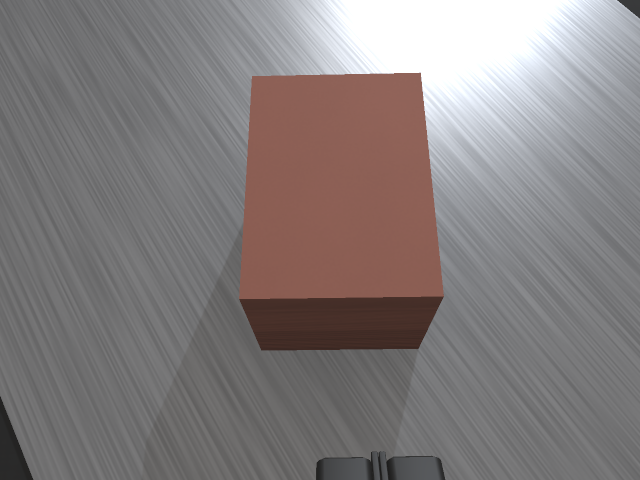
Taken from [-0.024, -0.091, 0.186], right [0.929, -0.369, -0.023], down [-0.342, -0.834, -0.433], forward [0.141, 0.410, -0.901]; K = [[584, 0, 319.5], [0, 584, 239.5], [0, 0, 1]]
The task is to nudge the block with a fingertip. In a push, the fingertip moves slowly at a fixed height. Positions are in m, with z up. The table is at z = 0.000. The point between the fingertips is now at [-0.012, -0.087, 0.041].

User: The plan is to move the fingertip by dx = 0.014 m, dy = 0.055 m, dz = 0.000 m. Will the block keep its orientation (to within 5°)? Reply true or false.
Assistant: true
